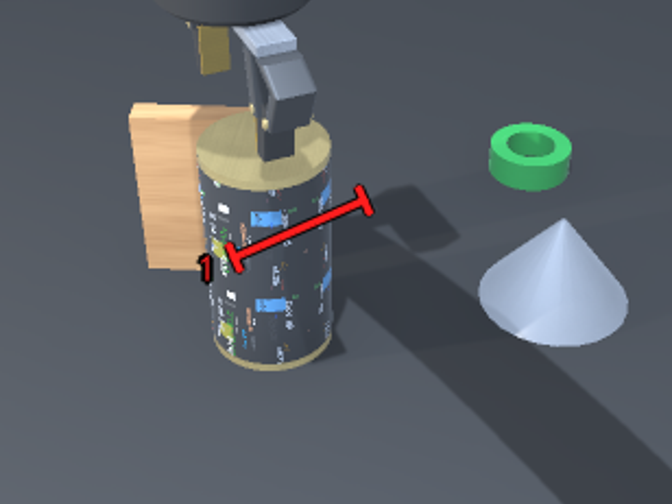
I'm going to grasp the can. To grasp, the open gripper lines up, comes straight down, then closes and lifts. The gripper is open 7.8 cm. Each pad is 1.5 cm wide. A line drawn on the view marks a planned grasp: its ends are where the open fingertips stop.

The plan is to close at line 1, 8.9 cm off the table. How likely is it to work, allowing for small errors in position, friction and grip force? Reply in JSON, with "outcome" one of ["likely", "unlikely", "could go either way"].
{"outcome": "unlikely"}
